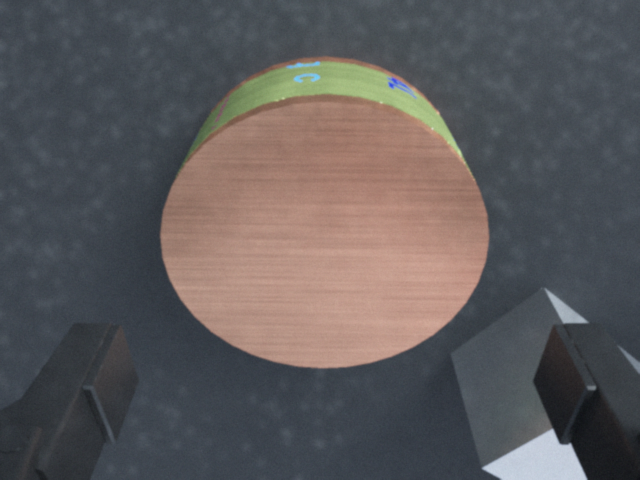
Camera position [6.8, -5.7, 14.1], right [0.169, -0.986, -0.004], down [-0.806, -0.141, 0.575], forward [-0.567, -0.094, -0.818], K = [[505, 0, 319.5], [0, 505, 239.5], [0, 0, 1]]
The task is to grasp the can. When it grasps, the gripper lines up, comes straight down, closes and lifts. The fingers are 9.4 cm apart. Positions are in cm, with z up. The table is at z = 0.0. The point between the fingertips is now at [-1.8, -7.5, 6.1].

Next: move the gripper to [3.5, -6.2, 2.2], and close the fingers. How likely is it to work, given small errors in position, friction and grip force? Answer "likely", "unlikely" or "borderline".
unlikely

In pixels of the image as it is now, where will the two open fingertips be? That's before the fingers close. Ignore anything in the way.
[115, 60] and [525, 59]

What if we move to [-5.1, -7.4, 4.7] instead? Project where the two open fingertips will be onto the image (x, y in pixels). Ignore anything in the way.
[144, 390] and [470, 390]

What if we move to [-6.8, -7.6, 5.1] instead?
[150, 438] and [462, 438]
